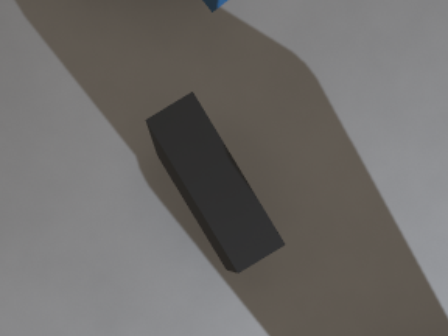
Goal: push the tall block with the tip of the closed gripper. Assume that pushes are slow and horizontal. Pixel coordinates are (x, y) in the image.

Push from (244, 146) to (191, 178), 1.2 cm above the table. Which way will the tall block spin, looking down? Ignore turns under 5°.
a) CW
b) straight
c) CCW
c
